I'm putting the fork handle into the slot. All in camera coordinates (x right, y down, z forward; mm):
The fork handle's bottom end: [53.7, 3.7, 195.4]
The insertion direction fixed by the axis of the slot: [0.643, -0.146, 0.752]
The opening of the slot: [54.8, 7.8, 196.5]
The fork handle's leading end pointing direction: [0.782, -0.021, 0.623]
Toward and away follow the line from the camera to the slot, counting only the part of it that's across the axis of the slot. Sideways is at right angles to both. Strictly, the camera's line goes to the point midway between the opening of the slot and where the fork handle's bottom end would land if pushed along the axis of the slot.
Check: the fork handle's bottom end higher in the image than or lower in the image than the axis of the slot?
higher
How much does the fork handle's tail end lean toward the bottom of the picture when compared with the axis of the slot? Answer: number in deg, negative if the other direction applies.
-10
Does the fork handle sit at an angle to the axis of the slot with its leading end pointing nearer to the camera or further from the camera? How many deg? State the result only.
nearer, 8°
